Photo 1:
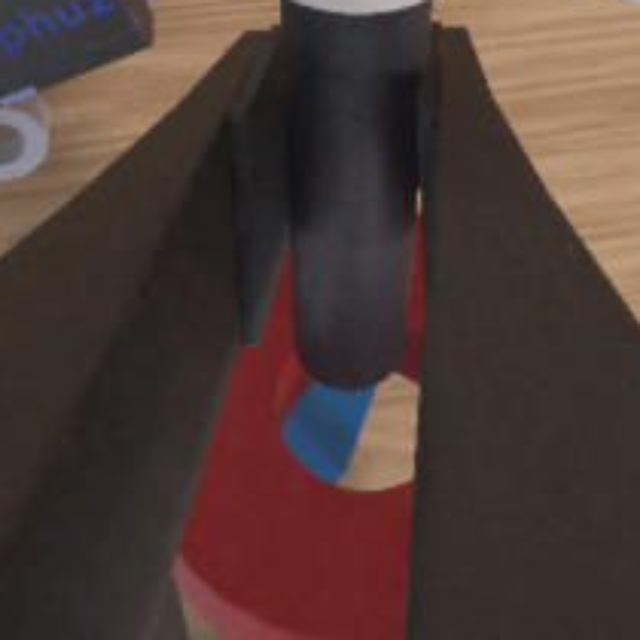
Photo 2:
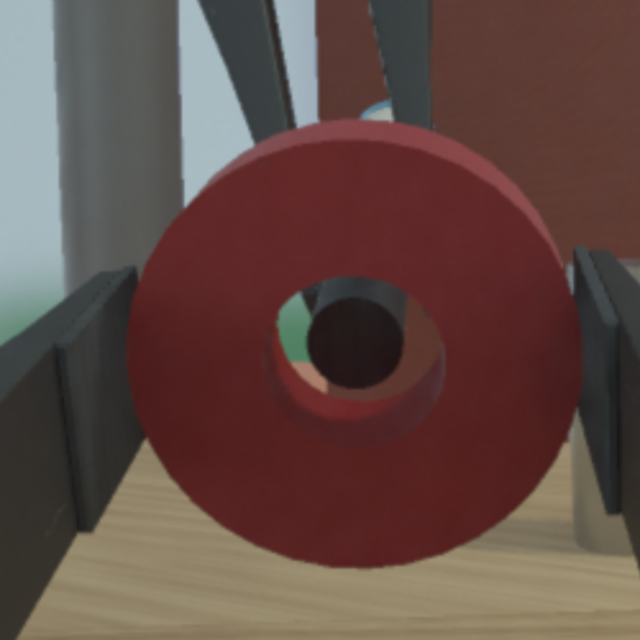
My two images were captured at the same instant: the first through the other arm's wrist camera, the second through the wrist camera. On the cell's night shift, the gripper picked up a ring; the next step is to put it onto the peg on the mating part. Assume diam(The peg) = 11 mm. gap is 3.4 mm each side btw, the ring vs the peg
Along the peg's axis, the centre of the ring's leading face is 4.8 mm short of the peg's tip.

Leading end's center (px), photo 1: (367,398)
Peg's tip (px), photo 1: (350,337)
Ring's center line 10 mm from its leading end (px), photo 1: (366,443)
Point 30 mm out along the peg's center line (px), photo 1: (348,469)
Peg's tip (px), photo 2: (354,343)
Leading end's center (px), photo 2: (361,323)
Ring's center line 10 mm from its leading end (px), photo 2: (354,358)
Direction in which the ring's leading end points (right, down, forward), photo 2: [0.02, -0.22, 0.97]
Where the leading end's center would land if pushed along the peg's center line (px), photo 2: (364,308)
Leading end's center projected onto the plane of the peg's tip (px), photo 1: (368,375)
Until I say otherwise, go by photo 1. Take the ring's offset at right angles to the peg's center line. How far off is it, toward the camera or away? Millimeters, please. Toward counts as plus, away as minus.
+3.9 mm
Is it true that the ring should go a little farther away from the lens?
Yes
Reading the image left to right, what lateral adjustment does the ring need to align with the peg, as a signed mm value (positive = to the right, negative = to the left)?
-1.8 mm
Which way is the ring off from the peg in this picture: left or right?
right
